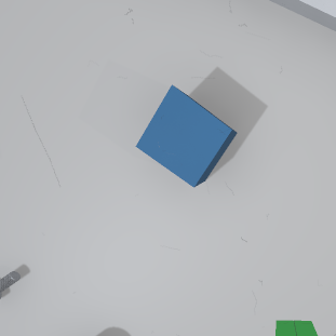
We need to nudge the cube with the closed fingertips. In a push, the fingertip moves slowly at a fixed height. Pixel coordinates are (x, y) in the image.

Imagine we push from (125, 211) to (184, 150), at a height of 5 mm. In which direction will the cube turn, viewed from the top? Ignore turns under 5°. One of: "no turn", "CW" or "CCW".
no turn
